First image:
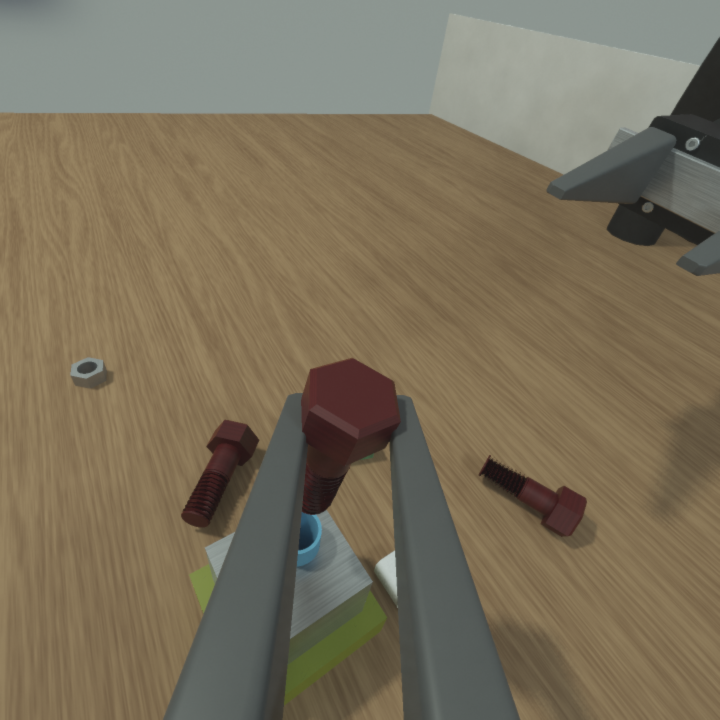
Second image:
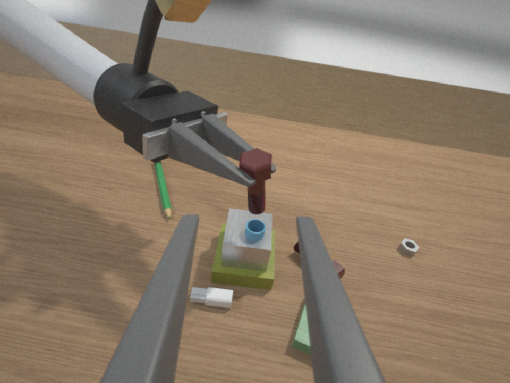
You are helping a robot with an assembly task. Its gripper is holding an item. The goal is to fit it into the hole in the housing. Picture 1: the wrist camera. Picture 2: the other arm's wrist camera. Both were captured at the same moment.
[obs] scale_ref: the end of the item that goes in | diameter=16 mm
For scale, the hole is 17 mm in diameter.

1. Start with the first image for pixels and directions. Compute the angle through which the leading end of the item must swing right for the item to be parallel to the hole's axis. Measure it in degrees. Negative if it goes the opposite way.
9
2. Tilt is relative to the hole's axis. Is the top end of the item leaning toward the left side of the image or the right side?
Right side
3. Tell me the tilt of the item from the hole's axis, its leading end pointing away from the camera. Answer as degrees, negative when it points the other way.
3
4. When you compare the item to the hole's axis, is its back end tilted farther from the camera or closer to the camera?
closer
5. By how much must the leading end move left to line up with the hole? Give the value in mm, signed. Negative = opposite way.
4.3
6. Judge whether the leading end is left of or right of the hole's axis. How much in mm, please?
4.3 mm right
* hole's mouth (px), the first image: (297, 529)
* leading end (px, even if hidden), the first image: (311, 495)
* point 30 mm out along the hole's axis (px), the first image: (299, 489)
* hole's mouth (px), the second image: (256, 226)
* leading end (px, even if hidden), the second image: (256, 208)
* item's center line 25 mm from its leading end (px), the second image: (256, 189)
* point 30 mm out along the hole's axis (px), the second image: (259, 203)
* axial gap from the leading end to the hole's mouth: 26.5 mm
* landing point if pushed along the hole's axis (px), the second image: (253, 228)
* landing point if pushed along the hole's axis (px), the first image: (308, 529)
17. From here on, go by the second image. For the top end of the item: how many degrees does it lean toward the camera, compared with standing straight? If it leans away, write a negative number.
+7°
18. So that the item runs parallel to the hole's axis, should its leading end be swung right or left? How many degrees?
7° left
